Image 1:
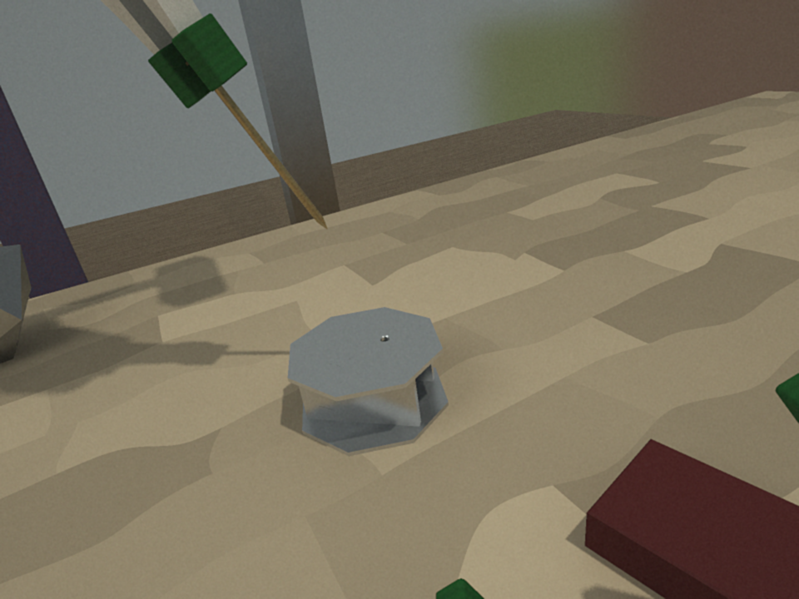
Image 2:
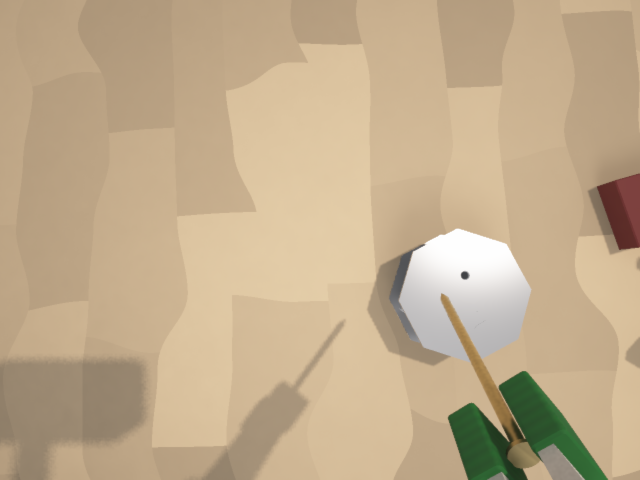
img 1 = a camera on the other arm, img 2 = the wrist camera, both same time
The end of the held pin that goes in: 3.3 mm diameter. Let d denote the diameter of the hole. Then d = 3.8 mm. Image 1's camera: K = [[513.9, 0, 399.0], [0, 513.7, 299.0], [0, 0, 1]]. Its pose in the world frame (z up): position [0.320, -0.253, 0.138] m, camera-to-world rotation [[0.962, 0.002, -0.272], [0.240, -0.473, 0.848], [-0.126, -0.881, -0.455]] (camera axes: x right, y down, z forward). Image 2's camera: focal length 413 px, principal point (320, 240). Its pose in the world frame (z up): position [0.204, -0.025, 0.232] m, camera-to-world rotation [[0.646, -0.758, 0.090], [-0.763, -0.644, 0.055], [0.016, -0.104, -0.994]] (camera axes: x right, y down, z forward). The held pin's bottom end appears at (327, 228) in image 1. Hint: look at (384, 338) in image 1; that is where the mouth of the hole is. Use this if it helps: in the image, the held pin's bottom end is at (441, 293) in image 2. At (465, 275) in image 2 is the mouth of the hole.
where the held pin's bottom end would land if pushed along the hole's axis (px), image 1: (345, 320)
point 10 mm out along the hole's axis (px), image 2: (472, 274)
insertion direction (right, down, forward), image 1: [0.13, 0.88, 0.46]
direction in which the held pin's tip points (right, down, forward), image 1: [0.52, 0.69, 0.50]
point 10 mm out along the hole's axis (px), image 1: (381, 317)

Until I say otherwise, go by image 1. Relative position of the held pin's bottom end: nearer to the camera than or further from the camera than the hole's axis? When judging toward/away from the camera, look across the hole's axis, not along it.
further
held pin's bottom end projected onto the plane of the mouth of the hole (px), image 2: (414, 291)

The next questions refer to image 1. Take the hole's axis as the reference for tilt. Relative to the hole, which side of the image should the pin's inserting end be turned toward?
Left

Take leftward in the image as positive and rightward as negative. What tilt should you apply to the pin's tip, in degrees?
25°

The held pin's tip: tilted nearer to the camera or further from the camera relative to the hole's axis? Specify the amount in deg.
4° further
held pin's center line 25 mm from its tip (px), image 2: (459, 327)
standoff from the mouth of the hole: 44.0 mm
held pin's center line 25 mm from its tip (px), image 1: (289, 180)

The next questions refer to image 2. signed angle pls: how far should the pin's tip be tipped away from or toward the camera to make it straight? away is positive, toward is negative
-4°

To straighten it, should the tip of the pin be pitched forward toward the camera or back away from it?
The tip should be pitched forward toward the camera.

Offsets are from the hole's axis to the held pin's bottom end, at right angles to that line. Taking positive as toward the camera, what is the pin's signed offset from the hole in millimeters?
+25.7 mm
